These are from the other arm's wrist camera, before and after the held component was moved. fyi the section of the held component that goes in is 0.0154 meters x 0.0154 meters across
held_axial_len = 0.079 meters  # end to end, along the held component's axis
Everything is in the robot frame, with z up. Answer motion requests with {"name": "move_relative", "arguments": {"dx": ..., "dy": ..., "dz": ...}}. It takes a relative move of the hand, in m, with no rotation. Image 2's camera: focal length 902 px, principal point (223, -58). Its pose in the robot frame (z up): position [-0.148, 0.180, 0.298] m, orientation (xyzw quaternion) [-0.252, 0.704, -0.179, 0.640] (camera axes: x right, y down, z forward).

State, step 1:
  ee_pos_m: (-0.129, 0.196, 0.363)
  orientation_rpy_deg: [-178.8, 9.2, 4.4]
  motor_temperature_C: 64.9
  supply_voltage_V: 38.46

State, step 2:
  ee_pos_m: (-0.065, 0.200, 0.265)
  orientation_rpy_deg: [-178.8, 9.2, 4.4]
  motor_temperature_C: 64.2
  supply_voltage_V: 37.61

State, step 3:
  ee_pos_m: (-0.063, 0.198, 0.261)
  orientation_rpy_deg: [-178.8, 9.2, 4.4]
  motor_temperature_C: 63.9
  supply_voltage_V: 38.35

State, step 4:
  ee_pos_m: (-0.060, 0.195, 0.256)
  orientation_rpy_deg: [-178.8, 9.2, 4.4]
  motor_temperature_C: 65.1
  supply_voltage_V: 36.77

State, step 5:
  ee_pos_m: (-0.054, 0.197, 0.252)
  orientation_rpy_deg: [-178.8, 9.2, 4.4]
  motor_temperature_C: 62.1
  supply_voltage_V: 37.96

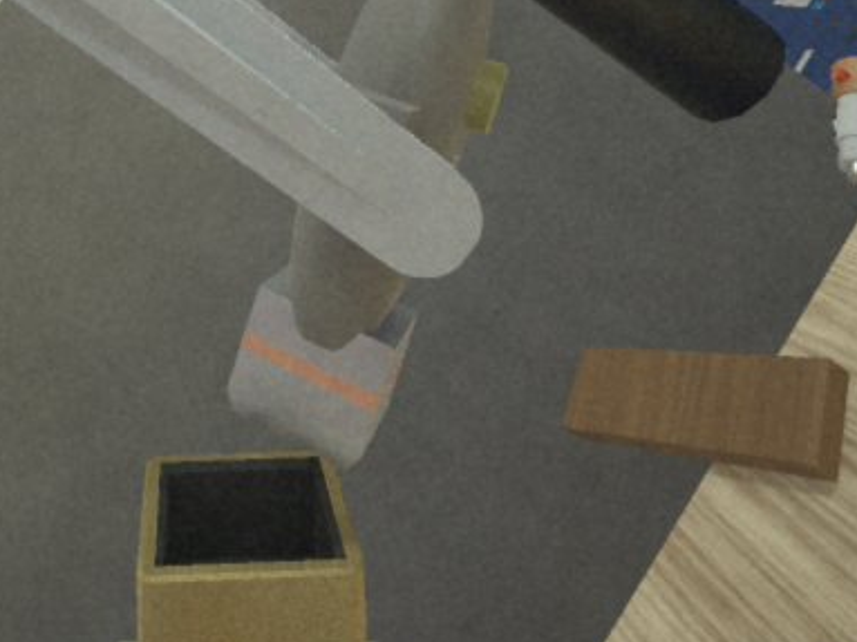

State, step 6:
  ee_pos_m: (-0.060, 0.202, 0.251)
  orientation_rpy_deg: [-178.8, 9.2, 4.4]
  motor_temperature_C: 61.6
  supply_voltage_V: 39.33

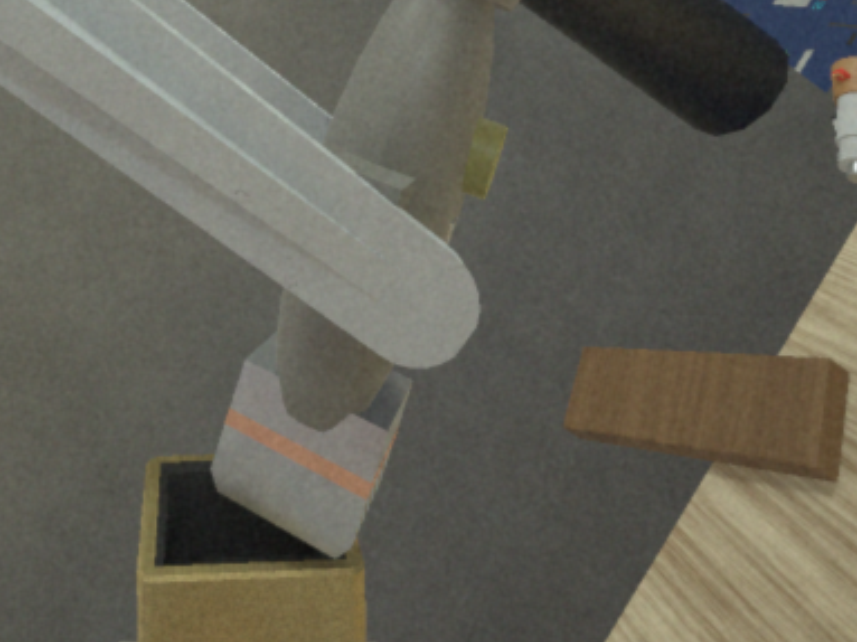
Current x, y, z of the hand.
(-0.060, 0.202, 0.251)
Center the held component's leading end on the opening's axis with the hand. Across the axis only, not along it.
{"name": "move_relative", "arguments": {"dx": 0.003, "dy": 0.003, "dz": 0.004}}
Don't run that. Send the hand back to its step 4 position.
{"name": "move_relative", "arguments": {"dx": 0.000, "dy": -0.007, "dz": 0.005}}
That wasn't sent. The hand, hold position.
{"name": "move_relative", "arguments": {"dx": 0.000, "dy": 0.000, "dz": 0.000}}
